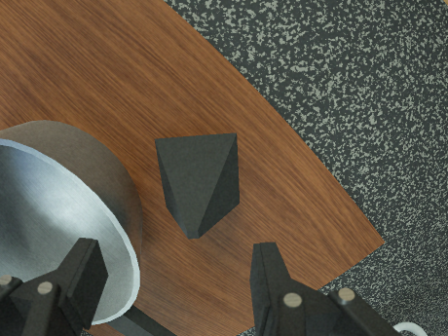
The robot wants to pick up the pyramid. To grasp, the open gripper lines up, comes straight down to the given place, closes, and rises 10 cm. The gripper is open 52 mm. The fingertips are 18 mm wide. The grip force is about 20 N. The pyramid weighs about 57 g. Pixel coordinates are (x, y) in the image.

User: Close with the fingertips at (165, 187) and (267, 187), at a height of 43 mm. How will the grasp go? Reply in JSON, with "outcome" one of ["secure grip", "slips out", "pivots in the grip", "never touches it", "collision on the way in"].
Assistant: {"outcome": "secure grip"}
